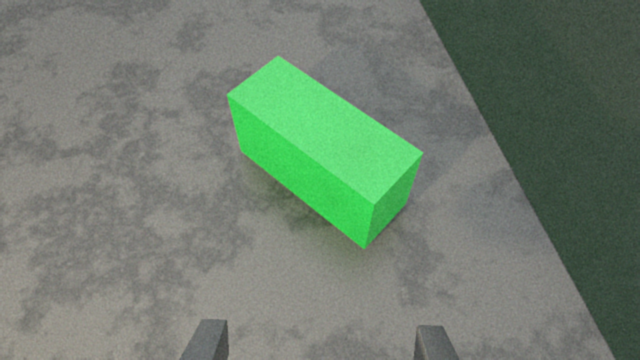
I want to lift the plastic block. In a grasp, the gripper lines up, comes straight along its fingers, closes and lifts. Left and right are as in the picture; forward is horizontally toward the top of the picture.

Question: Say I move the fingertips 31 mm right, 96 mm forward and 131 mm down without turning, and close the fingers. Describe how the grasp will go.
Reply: It slips out as the fingers close.
